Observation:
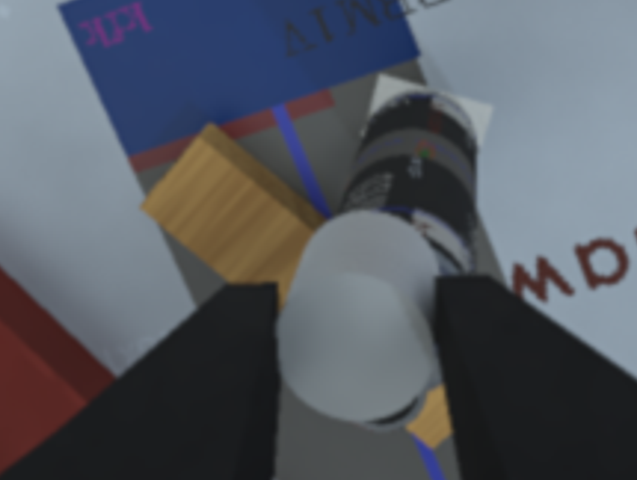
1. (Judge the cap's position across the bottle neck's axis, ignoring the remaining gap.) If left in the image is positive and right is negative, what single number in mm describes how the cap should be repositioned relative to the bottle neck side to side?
-3.9 mm
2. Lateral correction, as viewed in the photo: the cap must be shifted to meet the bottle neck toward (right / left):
Right
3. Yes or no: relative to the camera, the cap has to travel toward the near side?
No
